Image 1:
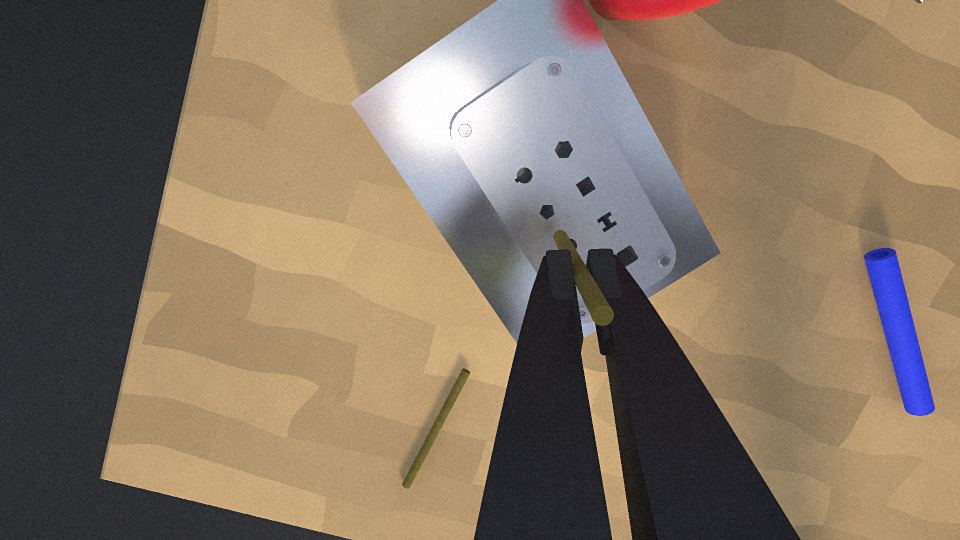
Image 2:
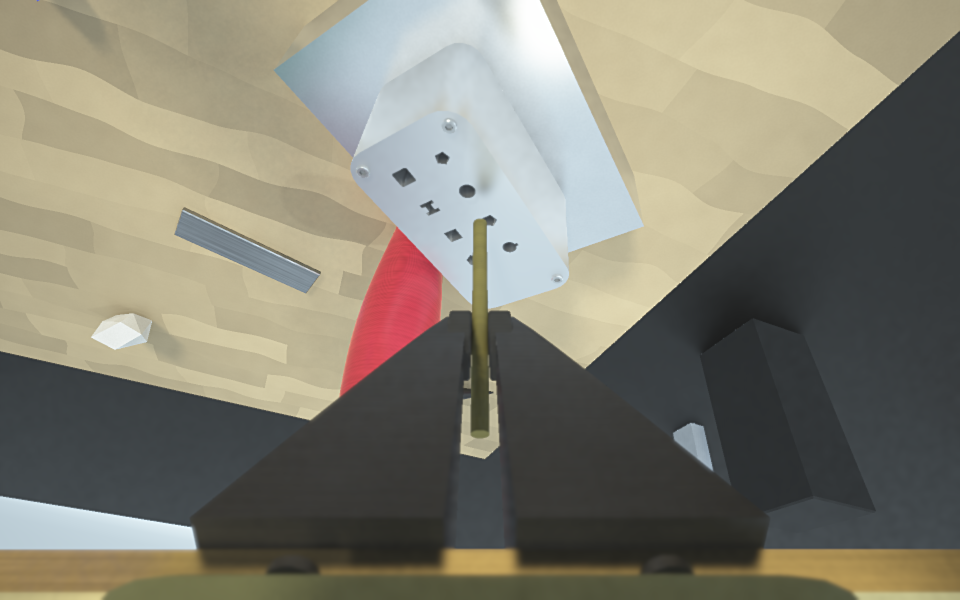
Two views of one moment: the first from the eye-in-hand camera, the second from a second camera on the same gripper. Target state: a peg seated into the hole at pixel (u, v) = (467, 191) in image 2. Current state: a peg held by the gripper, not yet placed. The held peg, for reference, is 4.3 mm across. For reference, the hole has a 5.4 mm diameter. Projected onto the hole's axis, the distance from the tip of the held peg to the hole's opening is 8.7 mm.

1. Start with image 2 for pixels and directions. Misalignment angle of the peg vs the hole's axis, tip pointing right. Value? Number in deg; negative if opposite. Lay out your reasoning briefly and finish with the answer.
Tip at x=480, y=223
50 mm back along its center line: x=480, y=358
If it were straight, that would be at x=464, y=359
The difference has a component of 15.0 px right
At about 4.01 px/mm, that's 15.0 / 4.01 = 3.7 mm
Its rear end leans asin(3.7 / 50) = 4° that way, so its tip points left
So: -4
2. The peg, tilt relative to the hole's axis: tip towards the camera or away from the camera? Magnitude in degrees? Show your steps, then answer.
If it were straight, the peg would be seen about 42° from end-on
It's seen about 42° from end-on
Its rear end leans 42 - 42 = 0°
So: 0°
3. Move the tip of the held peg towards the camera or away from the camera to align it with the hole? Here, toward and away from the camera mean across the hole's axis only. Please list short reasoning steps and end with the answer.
Image 2: tip at x=480, y=223, hole at x=467, y=191
Image 1: tip at x=560, y=236, hole at x=568, y=246
Let g be the gap along the axis, d the offset away from image 2's camera, and s the offset to the right in image 2
s ≈ 5.3 mm
In image 2 it looks 9.1 mm out along the axis: 0.63 g + 0.78 d - 0.02 s = 9.1
In image 1 it looks -4.1 mm out along the axis: 0.31 g - 0.64 d - 0.7 s = -4.1
Solving: g = 8.7 mm, d = 4.8 mm
So: towards
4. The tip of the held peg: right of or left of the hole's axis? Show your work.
Tip at x=480, y=223, hole at x=467, y=191
Gap along the axis ≈ 8.7 mm
Pushed straight in, it lands at x=482, y=205
Its miss has a component of 16.5 px right
Scale that way ≈ 3.12 px/mm
Offset = 16.5 / 3.12 = 5.3 mm
So: right
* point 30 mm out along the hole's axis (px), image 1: x=591, y=270
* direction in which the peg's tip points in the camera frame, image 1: [0.01, -0.28, 0.96]
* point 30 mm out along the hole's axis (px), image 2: x=457, y=259
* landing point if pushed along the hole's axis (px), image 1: x=554, y=231
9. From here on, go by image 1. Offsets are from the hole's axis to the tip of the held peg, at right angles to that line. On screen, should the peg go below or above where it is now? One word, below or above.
below
